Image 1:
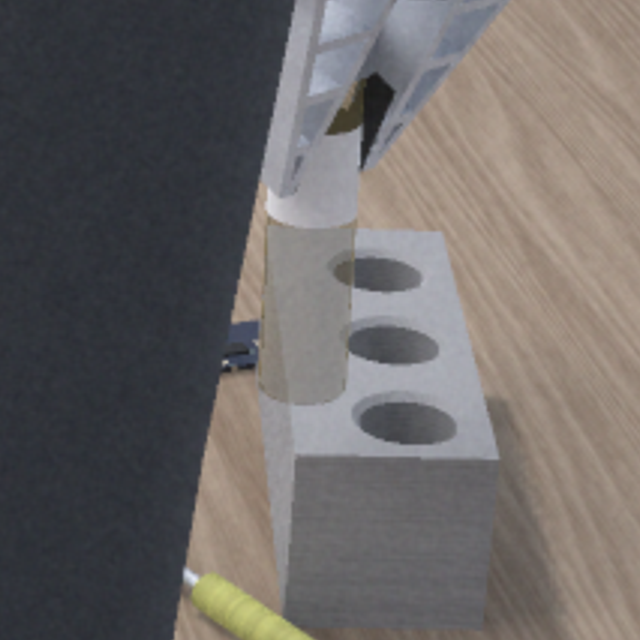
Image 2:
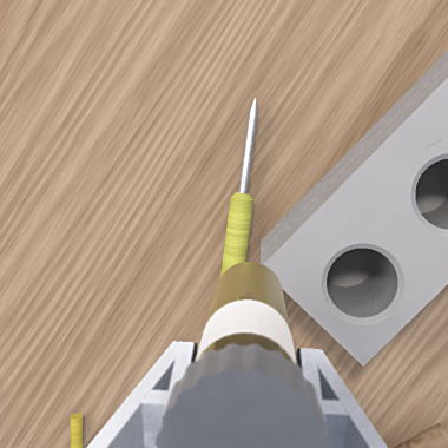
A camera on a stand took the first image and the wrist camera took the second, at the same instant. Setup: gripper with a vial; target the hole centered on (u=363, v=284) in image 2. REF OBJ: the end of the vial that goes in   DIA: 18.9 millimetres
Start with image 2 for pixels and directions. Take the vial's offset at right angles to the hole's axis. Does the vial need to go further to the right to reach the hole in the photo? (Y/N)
Y

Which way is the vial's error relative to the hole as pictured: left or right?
Left

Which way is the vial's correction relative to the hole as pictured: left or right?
Right

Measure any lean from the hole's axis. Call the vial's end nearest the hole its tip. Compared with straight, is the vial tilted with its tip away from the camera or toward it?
It's tilted with its tip away from the camera.

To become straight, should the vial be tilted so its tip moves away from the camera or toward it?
It should be tilted so its tip moves toward the camera.

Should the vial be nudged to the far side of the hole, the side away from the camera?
Yes

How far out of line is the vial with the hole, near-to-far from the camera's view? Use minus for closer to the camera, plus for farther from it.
-11.9 mm

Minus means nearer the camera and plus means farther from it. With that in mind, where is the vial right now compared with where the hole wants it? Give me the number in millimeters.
-11.9 mm
